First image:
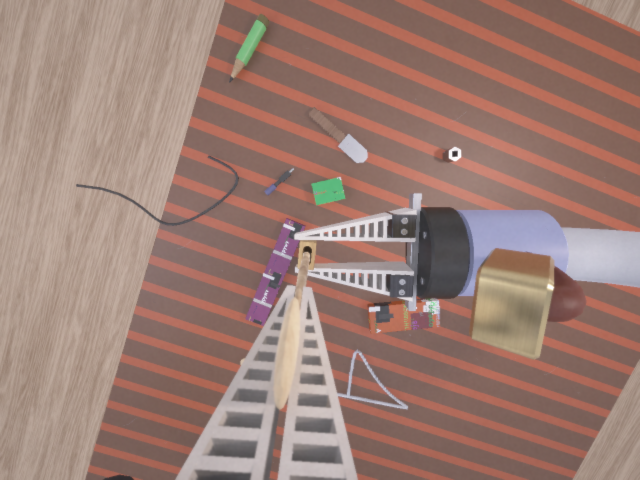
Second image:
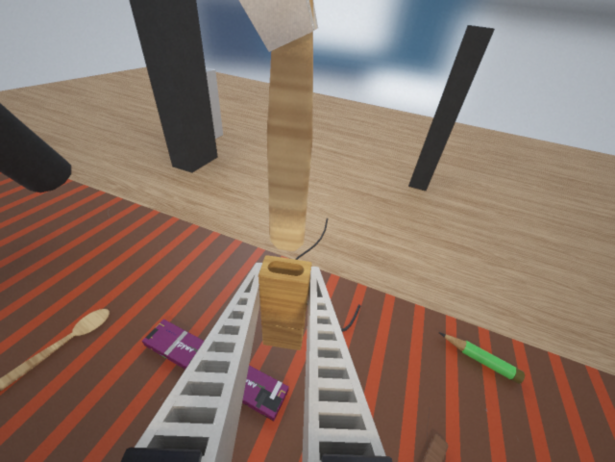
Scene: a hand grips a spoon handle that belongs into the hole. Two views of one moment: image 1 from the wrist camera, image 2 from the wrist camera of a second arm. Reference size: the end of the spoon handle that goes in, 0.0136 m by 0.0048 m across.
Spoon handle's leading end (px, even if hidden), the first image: (306, 260)
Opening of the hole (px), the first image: (306, 256)
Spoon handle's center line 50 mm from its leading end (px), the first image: (301, 282)
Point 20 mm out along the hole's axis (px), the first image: (305, 262)
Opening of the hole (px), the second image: (285, 268)
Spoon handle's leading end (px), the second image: (286, 247)
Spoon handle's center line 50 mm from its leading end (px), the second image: (290, 120)
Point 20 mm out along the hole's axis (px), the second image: (286, 233)
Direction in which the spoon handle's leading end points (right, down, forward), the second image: [-0.09, 0.77, 0.64]
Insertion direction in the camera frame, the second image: [-0.09, 0.77, 0.64]
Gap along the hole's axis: 12.1 mm
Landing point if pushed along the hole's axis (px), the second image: (285, 268)
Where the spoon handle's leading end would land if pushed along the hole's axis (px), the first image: (306, 256)
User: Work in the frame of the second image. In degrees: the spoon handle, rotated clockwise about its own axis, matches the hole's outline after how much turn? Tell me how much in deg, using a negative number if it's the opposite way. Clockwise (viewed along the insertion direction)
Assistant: 0
